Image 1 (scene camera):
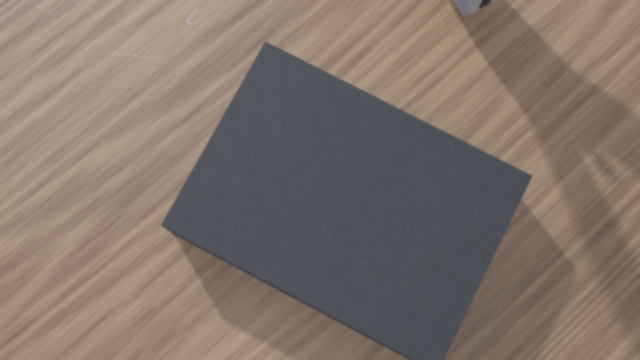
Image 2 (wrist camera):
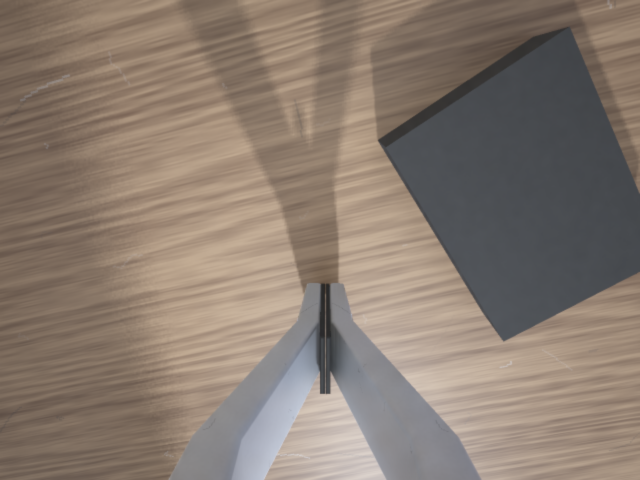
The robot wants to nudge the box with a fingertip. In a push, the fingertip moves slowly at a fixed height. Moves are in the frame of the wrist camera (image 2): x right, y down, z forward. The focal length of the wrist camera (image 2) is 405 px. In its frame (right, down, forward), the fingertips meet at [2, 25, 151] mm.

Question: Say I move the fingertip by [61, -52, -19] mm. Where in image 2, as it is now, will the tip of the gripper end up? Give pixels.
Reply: [512, 158]

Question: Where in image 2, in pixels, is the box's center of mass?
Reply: [517, 197]

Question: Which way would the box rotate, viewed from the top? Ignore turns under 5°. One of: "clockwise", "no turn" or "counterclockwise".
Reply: clockwise

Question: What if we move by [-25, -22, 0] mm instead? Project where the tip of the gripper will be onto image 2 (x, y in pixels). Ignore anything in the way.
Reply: [256, 247]

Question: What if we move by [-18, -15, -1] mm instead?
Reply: [277, 267]

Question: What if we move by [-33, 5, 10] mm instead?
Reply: [241, 316]

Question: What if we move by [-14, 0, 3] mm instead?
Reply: [288, 306]

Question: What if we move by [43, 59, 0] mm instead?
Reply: [441, 465]
